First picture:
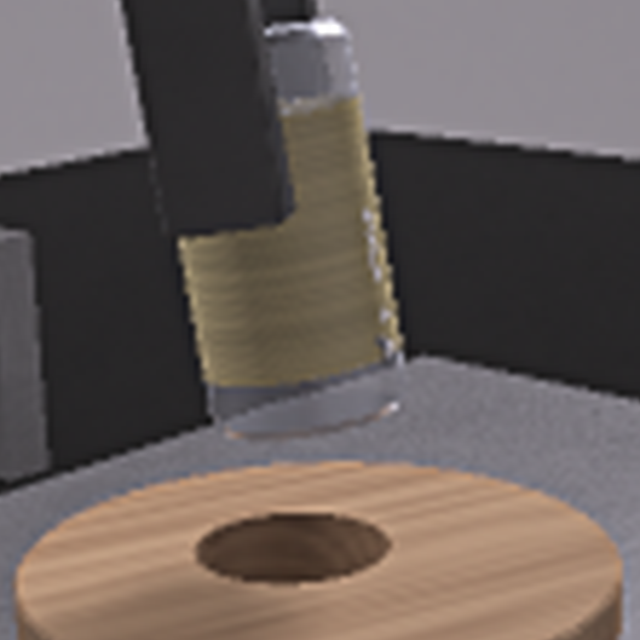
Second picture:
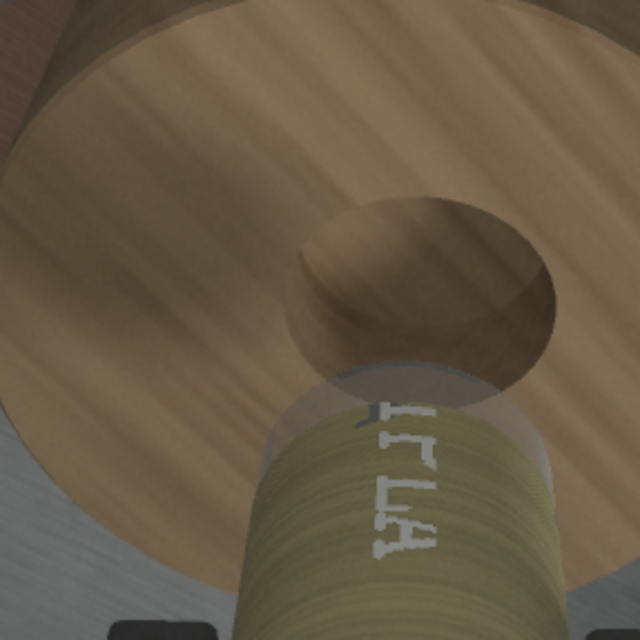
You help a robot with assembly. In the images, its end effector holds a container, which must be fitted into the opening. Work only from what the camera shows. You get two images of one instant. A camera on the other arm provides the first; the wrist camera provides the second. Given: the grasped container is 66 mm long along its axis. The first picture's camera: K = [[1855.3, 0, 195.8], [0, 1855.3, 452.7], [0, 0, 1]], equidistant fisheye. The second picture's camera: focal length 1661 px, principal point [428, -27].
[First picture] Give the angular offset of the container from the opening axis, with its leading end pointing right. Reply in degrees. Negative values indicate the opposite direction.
8

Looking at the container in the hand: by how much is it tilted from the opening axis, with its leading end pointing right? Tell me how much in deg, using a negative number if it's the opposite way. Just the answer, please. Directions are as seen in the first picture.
8

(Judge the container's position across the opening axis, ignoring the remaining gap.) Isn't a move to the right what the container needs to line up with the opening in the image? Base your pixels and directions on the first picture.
No

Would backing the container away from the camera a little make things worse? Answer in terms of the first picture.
No

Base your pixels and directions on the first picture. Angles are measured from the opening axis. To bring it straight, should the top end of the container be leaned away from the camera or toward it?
Lean it 3 degrees toward the camera.

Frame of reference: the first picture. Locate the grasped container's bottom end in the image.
[311, 414]

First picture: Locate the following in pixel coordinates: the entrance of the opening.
[292, 546]

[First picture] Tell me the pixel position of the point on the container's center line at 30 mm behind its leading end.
[282, 245]

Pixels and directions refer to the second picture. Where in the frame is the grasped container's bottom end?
[404, 476]

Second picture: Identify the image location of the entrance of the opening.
[419, 308]

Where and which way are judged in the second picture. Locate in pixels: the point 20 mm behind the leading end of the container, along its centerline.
[402, 593]

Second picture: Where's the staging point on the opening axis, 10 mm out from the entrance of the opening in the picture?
[416, 360]

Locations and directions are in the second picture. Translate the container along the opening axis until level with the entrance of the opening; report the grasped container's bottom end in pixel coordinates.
[413, 335]

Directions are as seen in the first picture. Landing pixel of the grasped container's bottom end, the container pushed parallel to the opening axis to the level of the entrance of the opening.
[316, 549]

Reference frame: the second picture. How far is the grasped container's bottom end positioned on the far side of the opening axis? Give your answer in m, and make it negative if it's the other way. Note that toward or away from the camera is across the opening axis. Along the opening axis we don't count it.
0.0046

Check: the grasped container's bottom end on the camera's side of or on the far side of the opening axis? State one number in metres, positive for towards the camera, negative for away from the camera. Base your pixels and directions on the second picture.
-0.0046
